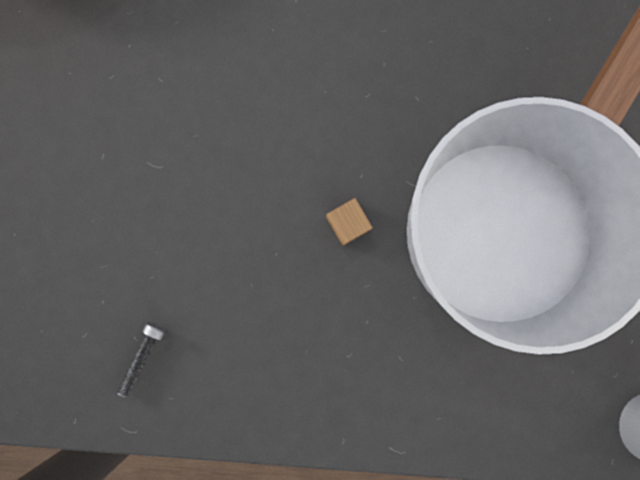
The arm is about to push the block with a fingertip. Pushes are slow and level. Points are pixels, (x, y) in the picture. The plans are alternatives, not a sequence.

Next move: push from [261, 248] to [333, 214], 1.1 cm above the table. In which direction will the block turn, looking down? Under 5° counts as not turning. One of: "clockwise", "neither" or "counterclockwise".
clockwise

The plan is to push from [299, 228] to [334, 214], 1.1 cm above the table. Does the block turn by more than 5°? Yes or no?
Yes

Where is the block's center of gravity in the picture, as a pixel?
[348, 222]
